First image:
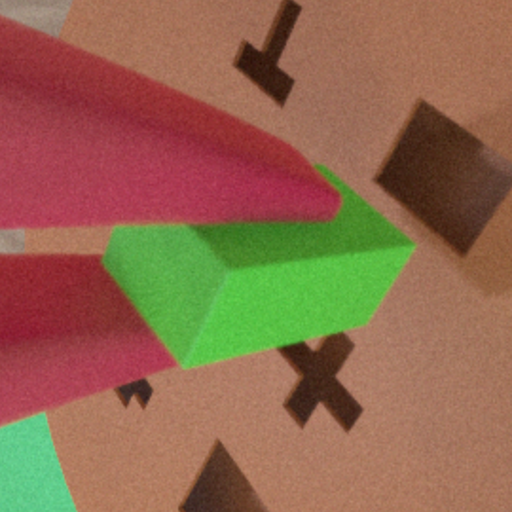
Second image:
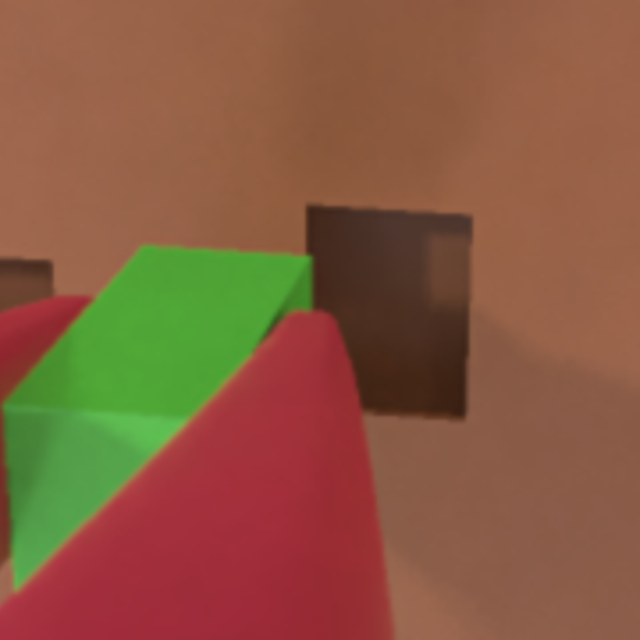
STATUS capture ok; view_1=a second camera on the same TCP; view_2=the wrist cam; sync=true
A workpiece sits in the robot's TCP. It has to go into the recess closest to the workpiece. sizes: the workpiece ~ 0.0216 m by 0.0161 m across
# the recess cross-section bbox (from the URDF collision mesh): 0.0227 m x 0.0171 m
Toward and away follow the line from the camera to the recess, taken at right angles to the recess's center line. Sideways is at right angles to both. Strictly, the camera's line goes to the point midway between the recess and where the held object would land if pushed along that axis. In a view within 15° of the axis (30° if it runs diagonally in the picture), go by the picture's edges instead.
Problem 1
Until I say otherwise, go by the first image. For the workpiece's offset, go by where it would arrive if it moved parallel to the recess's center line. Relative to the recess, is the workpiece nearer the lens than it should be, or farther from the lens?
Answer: Farther
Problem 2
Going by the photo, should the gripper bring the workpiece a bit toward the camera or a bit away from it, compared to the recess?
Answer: A bit toward the camera, 8.0 mm.
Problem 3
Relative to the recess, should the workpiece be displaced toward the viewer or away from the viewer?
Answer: Toward the viewer
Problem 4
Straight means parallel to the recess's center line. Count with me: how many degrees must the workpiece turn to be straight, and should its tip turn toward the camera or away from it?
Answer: 2 degrees, toward the camera.
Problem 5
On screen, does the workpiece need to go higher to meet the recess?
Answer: Yes
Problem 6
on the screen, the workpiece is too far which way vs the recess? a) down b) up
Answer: a
